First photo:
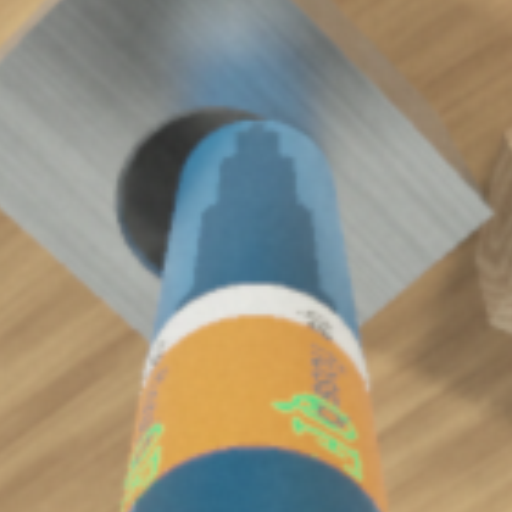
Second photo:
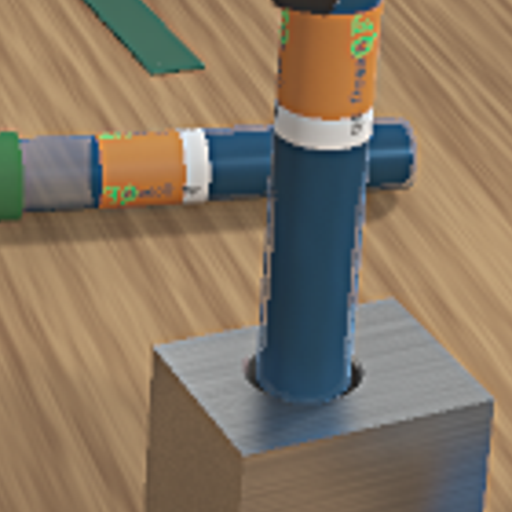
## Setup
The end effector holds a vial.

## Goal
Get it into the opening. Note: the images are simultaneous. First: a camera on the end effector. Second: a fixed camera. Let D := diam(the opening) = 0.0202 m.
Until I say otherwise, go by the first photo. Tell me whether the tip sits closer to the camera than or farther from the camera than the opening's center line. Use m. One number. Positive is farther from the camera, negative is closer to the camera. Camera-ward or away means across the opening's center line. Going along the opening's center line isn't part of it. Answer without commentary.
-0.0012
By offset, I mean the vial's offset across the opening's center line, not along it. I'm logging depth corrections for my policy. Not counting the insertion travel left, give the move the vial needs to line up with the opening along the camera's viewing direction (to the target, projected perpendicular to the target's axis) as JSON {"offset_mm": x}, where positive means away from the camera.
{"offset_mm": 1.2}
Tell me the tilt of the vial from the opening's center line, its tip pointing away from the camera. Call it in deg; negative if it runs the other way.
0
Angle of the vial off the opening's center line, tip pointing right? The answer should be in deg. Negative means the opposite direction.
1
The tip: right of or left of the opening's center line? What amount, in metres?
right, 0.0045 m
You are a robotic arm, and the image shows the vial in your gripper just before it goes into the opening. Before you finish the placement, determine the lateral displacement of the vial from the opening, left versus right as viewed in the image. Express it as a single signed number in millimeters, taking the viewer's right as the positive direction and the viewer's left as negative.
+4.5 mm
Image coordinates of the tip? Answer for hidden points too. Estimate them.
x=257, y=191
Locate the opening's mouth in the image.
x=215, y=202
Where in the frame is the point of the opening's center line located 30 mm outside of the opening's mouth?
x=211, y=306
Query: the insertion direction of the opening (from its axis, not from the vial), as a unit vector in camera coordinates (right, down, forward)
[-0.04, -0.55, 0.83]
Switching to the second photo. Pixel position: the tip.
x=302, y=382
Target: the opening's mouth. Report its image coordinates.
x=302, y=369
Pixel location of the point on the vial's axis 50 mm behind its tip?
x=322, y=124
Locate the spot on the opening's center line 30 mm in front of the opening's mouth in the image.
x=313, y=219
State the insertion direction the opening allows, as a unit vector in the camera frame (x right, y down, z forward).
[-0.07, 0.94, 0.34]
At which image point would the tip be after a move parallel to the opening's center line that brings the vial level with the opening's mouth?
x=302, y=383
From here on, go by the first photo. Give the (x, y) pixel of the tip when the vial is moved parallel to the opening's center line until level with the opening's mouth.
x=257, y=191
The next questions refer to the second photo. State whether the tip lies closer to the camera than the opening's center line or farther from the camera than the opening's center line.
closer
